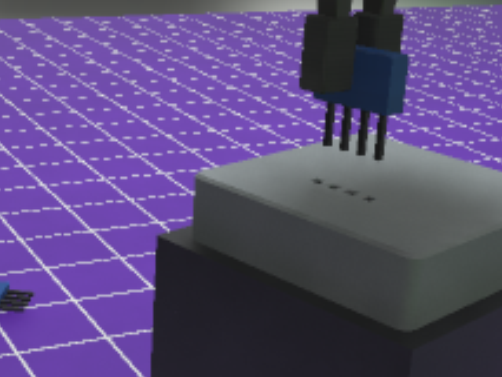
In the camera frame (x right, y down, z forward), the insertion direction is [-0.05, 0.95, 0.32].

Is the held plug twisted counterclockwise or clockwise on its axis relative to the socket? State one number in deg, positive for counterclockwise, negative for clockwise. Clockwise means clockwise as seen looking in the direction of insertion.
-1

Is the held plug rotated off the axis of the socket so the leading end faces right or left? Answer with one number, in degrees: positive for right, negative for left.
0
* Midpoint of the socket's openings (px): [342, 189]
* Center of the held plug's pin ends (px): [352, 152]
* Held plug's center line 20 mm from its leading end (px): [361, 67]
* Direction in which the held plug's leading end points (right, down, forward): [-0.06, 0.96, 0.27]
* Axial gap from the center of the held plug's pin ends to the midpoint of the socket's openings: 9 mm
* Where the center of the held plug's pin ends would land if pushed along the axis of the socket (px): [348, 188]
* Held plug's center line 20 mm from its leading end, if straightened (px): [361, 68]
